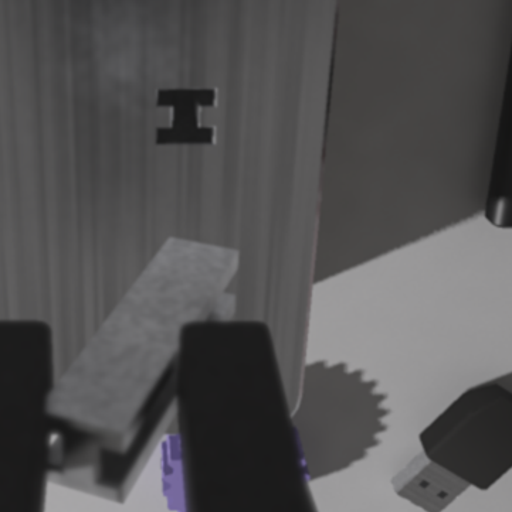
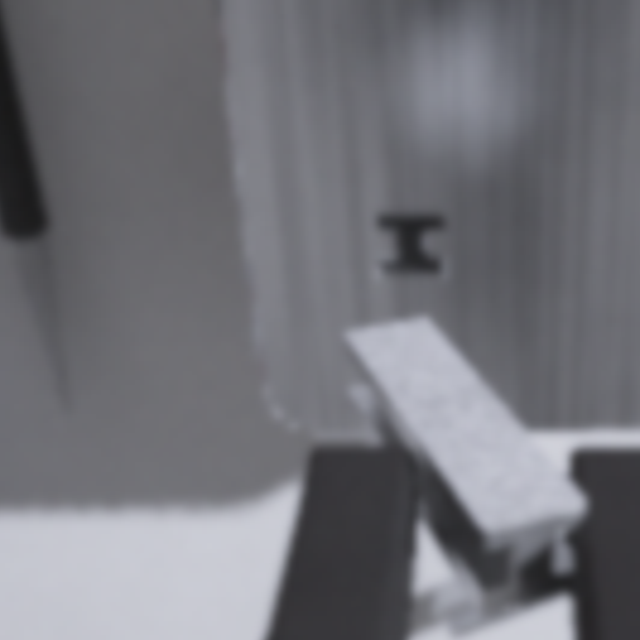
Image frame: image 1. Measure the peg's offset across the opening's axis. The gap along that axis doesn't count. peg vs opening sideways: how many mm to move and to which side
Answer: 1 mm, right
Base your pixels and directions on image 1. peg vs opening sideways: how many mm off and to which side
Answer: 1 mm, left
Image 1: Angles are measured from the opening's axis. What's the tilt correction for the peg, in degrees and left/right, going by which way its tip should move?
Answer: 23° left
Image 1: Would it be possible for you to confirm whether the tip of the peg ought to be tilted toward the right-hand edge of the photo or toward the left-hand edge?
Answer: It ought to be tilted toward the left-hand edge.
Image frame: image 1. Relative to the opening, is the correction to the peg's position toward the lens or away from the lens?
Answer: Toward the lens
